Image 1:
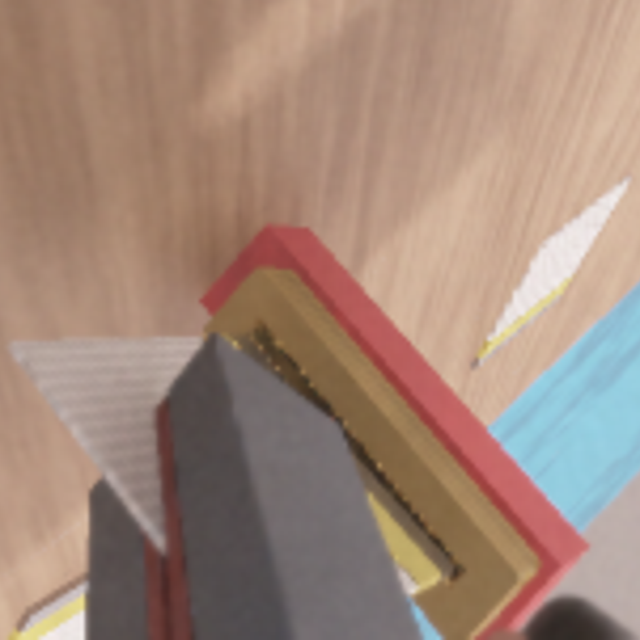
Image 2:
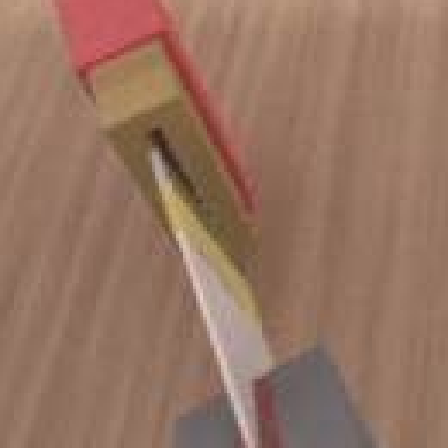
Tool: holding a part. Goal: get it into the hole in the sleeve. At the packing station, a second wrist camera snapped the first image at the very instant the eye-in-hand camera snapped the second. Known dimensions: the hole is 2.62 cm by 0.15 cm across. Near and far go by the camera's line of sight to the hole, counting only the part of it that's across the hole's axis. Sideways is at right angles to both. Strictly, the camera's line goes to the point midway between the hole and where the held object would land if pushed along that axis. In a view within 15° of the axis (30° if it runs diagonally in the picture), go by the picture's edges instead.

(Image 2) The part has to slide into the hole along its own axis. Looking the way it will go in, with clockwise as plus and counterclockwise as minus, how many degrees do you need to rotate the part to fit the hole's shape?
+4°
